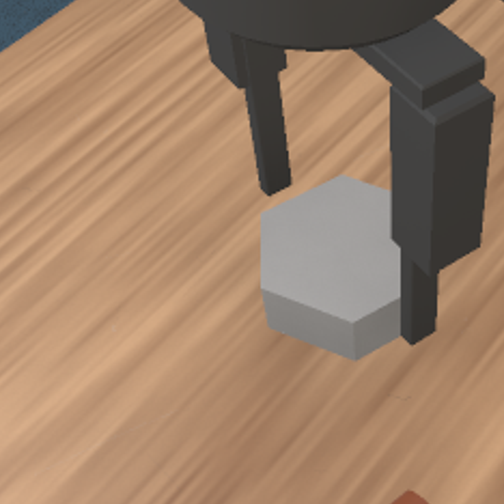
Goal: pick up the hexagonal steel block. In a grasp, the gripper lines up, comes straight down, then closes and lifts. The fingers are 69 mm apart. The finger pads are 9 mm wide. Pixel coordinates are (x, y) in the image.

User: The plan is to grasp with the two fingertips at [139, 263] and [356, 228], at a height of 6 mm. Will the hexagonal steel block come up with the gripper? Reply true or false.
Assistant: false
